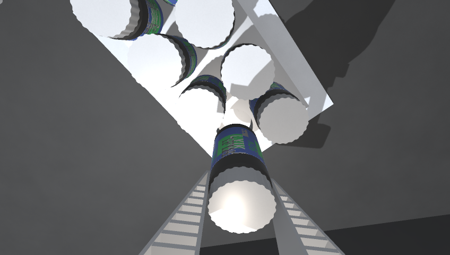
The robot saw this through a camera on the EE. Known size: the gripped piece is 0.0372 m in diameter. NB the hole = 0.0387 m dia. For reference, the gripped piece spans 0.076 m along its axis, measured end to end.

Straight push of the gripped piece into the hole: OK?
Yes. It's lined up and straight, so push it straight in.
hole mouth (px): x=234, y=126
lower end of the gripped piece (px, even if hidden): x=235, y=142
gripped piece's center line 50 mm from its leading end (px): x=239, y=177
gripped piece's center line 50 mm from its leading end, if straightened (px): x=238, y=177
